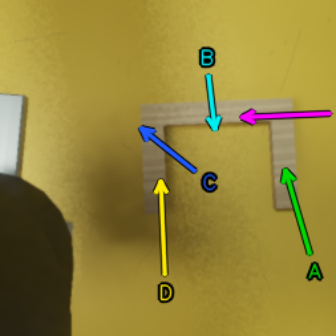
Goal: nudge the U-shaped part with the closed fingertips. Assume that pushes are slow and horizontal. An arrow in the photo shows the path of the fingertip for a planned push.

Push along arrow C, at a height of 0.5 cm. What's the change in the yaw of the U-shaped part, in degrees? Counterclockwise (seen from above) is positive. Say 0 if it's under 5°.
-12
